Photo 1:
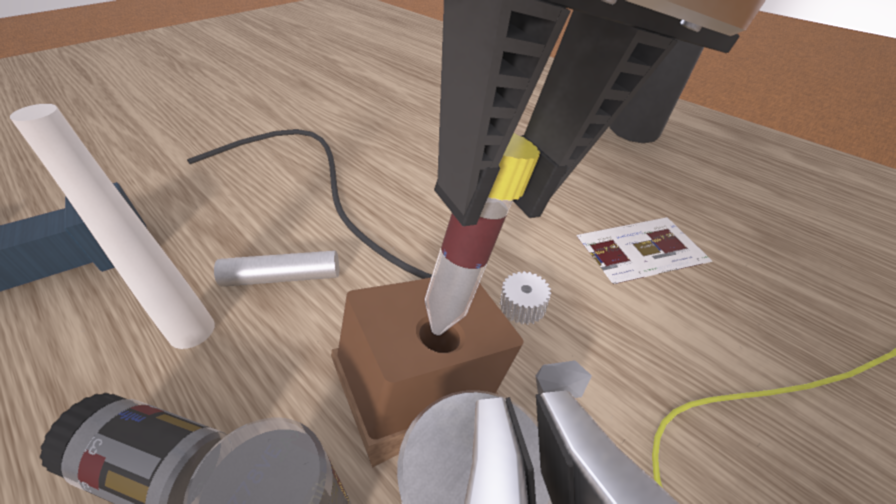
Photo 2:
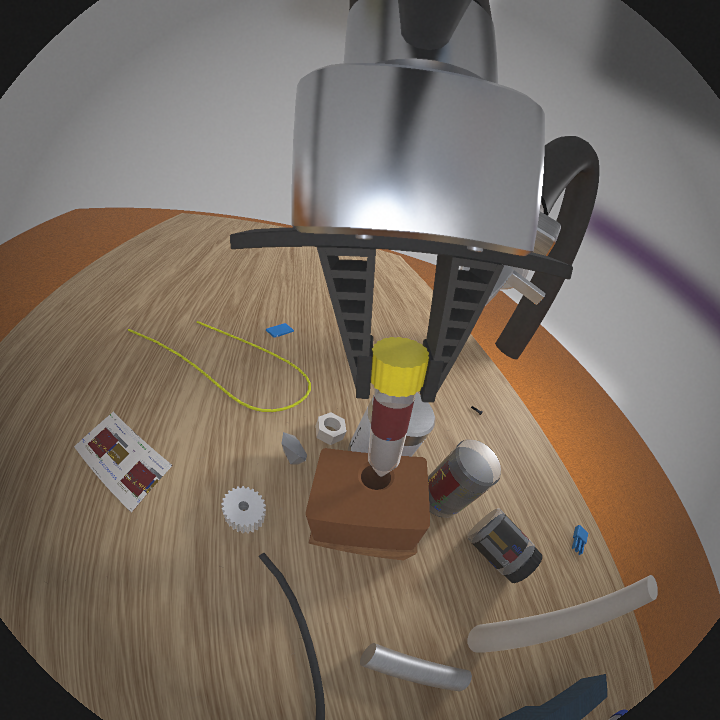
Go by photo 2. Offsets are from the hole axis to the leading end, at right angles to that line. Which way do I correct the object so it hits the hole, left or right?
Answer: left
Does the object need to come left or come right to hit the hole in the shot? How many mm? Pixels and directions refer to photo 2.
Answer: Left, 2.9 mm
